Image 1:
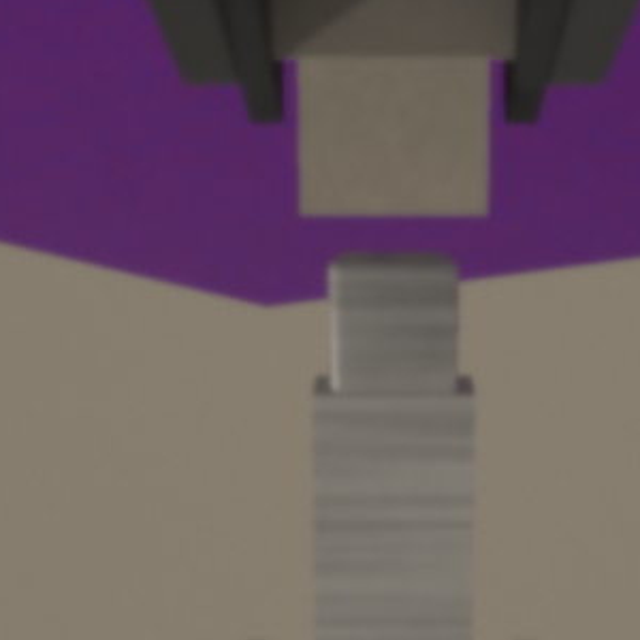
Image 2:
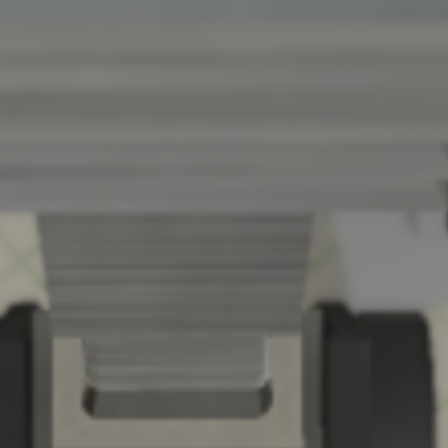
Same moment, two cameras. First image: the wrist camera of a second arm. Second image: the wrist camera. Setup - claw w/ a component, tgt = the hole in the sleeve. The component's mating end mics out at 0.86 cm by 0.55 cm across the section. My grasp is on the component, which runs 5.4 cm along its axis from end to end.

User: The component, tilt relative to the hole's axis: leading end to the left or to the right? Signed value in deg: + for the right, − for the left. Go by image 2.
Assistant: 0
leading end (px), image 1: (393, 257)
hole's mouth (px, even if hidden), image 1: (393, 206)
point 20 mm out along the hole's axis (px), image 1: (393, 491)
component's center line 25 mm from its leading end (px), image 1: (393, 604)
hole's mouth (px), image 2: (177, 359)
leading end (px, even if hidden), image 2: (176, 336)
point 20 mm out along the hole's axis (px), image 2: (175, 209)
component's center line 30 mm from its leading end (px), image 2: (173, 79)
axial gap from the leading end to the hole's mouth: 3.4 mm
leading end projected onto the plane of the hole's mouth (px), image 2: (177, 359)
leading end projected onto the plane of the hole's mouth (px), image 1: (393, 206)
